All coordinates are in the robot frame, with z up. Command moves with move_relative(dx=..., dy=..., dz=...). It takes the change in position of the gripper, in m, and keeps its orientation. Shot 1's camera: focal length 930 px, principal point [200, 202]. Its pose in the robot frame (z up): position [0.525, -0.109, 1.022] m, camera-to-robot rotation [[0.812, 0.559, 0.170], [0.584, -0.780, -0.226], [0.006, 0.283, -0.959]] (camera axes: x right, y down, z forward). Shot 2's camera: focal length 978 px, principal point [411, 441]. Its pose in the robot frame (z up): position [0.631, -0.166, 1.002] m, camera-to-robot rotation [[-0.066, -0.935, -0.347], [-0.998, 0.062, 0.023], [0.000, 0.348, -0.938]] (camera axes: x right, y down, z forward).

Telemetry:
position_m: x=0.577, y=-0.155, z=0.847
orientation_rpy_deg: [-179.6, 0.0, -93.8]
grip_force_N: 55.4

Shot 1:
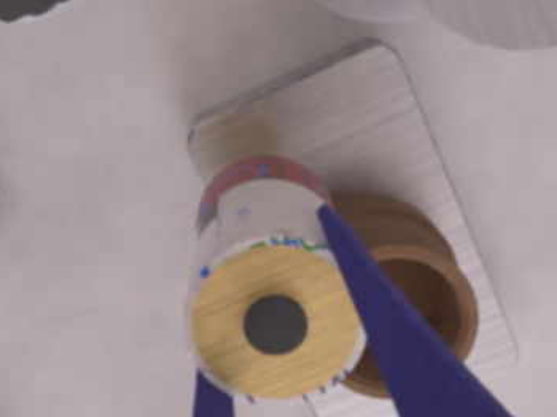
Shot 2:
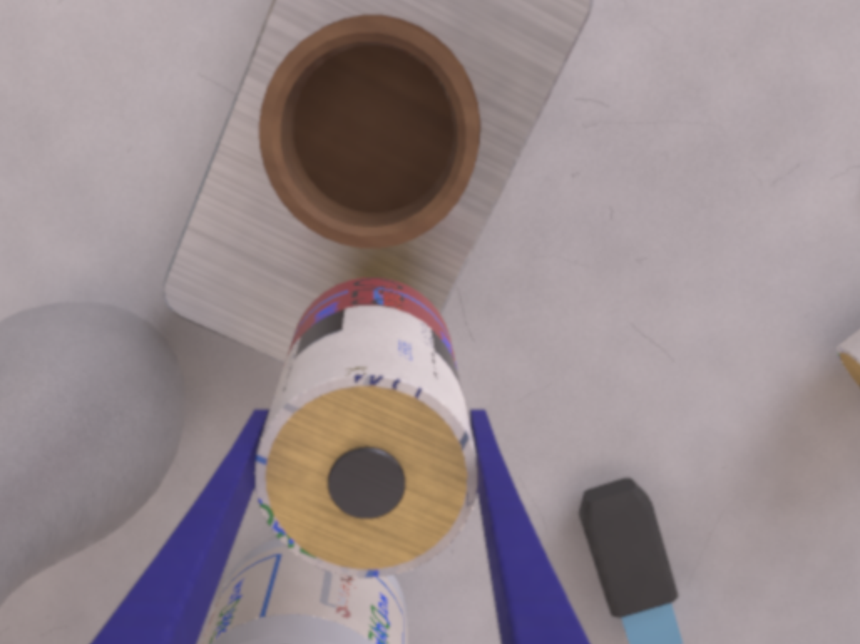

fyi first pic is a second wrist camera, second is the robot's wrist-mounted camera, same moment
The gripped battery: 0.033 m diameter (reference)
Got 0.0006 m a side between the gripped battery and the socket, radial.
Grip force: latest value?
55.4 N
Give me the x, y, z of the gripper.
x=0.577, y=-0.155, z=0.847
